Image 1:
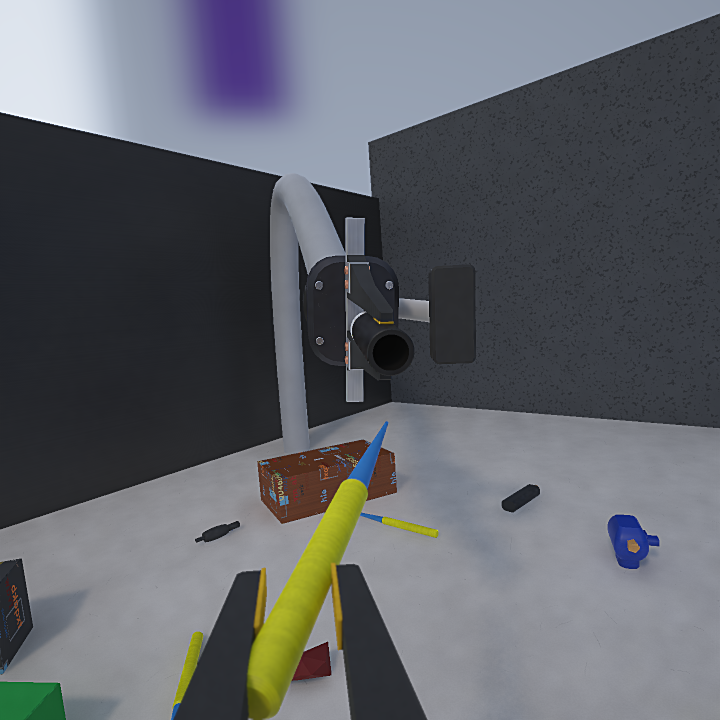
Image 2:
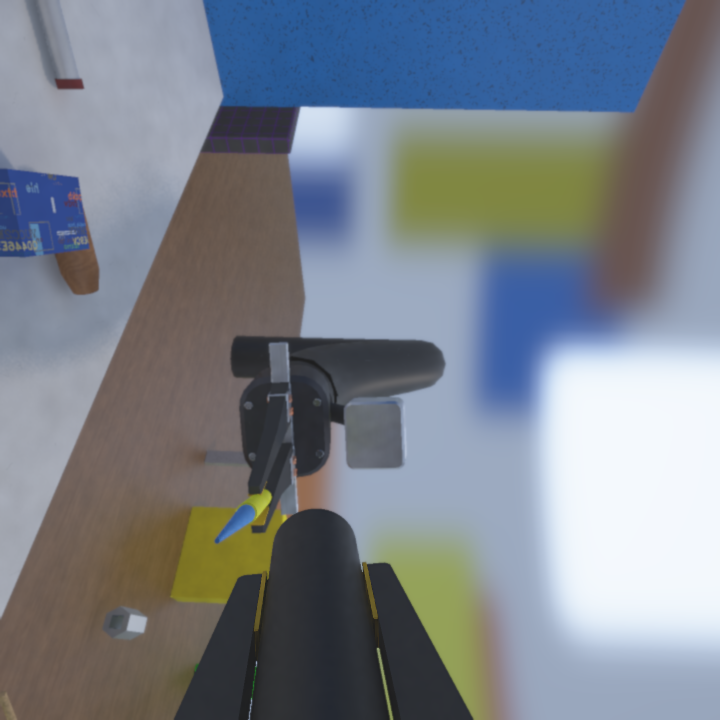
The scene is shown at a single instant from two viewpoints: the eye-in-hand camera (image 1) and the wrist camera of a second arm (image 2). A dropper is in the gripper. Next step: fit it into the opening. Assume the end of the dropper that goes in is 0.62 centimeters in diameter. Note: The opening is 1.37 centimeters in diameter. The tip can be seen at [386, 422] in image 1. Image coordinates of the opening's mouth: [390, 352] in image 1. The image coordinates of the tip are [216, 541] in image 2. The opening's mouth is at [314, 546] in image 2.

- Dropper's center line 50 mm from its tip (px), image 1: [354, 490]
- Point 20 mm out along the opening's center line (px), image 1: [402, 364]
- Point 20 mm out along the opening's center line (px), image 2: [313, 504]
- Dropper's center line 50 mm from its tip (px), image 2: [245, 514]
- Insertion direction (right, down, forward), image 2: [0.10, 0.18, -0.98]
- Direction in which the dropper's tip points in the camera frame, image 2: [0.09, -0.17, -0.98]
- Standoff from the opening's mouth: 0.0115 m
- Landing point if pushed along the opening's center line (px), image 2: [206, 569]
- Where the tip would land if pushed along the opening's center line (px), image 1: [381, 412]
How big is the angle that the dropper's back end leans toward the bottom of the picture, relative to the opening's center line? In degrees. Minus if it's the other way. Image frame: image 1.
1
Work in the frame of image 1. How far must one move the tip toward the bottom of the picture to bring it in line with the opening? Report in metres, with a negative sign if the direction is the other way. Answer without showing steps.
-0.0231
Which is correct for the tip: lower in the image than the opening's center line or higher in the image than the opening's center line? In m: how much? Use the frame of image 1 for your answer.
Lower, 0.0231 m
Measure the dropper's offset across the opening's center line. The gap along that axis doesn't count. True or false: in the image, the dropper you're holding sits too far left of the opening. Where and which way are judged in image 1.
True
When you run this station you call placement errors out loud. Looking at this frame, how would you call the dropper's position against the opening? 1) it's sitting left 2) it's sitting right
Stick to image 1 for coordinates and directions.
1
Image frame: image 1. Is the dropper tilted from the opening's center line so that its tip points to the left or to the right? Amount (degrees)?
Right, 20°
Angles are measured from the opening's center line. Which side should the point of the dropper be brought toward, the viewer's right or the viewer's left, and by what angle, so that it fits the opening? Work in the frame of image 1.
The viewer's left, 20°
